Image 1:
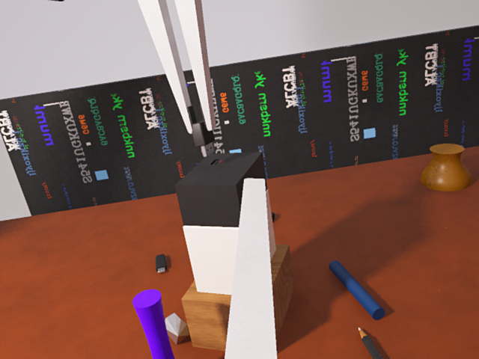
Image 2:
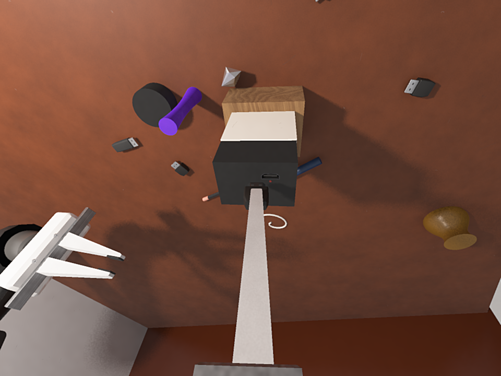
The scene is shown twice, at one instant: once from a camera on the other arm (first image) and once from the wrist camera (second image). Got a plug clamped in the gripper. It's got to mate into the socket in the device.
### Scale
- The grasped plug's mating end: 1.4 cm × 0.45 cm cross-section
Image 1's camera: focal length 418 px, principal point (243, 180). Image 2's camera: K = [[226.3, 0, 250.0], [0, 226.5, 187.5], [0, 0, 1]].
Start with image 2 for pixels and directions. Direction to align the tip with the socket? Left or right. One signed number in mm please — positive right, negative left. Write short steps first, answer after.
Tip at (256, 184), socket at (270, 176)
Gap along the axis ≈ 10.4 mm
Pushed straight in, it lands at (257, 176)
Its miss has a component of 12.7 px left
Scale that way ≈ 1.21 px/mm
Offset = 12.7 / 1.21 = 10.5 mm
Answer: 10.5
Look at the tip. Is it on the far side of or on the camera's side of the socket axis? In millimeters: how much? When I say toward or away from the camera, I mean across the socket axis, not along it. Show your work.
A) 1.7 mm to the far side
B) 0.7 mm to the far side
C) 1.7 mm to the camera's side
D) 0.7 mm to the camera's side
Image 2: tip at (256, 184), socket at (270, 176)
Image 1: tip at (208, 154), socket at (214, 161)
Let g be the gap along the axis, d the offset away from image 2's camera, and s the offset to the right in image 2
s ≈ -10.5 mm
In image 2 it looks 7.3 mm out along the axis: 0.62 g + 0.78 d + 0.04 s = 7.3
In image 1 it looks 6.7 mm out along the axis: 0.95 g - 0.17 d + 0.27 s = 6.7
Solving: g = 10.3 mm, d = 1.7 mm
Answer: A
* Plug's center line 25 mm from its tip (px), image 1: (200, 123)
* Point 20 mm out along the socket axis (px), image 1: (210, 138)
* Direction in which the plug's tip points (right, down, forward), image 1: [0.22, 0.94, 0.26]
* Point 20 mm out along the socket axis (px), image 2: (269, 192)
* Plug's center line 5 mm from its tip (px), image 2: (256, 188)
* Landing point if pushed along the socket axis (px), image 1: (210, 166)
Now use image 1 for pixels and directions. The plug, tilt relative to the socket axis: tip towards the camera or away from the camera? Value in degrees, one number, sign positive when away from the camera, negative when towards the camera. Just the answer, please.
-7
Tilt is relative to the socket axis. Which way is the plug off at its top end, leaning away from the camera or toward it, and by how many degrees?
Away from the camera, 7°
